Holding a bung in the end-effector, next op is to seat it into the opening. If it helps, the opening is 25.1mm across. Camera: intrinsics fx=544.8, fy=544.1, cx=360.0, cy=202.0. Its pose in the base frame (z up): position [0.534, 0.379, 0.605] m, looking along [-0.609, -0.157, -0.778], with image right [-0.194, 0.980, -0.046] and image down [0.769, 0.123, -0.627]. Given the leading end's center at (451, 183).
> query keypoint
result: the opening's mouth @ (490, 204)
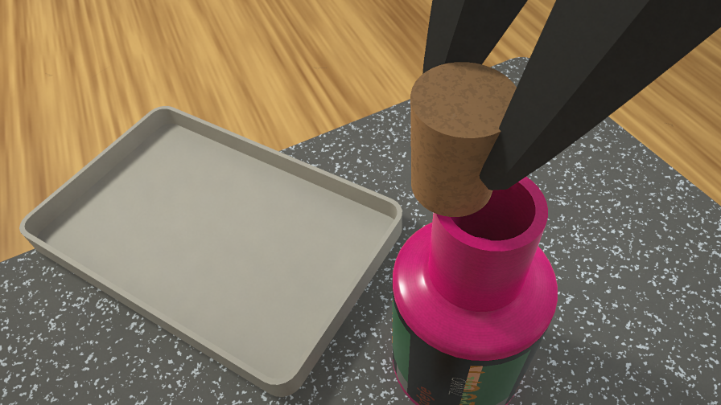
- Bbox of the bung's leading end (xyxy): [411, 153, 492, 216]
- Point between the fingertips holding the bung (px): (458, 146)
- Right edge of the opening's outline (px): (535, 212)
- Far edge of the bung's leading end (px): (457, 154)
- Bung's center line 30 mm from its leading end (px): (463, 108)
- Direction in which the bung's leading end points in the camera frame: [0.04, 0.59, 0.81]
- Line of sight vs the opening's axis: 39.7°
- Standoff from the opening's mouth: 2.8 mm
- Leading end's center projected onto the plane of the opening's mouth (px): (450, 190)
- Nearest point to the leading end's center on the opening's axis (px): (491, 198)
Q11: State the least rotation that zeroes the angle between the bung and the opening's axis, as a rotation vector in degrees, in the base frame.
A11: [1, -3, 0]
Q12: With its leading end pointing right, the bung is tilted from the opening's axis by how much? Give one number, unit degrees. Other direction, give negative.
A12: -1.2
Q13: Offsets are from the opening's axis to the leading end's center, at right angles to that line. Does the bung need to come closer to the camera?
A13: Yes.
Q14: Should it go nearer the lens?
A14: Yes
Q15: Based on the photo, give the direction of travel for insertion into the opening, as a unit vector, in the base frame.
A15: [0.00, 0.00, -1.00]
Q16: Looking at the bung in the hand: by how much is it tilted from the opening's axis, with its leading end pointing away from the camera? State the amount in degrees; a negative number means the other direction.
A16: 2.5
